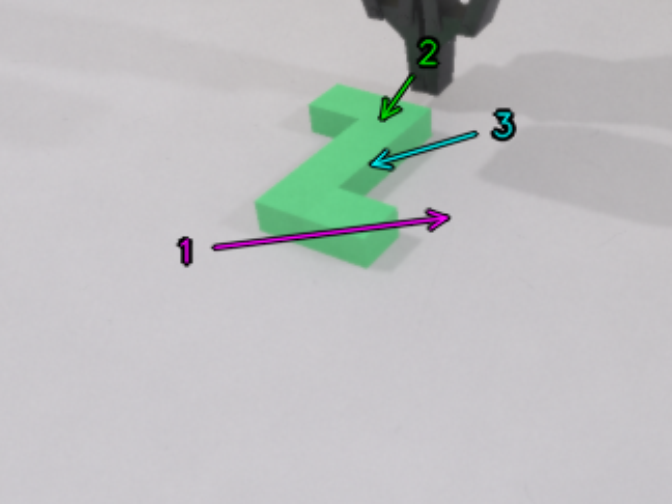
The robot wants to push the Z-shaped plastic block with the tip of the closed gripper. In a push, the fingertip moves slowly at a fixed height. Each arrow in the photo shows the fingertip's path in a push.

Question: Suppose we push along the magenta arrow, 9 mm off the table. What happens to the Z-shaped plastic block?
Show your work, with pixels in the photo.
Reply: The push goes from (214, 247) to (446, 217).
In the photo, it goes mostly right.
The center of mass is at (350, 166). Projected to the push's height, it's at (350, 160).
The push's line passes below the center of mass.
Pushing right, below the center of mass, turns it counterclockwise.
Answer: It slides, and turns counterclockwise by about 30° (seen from above).
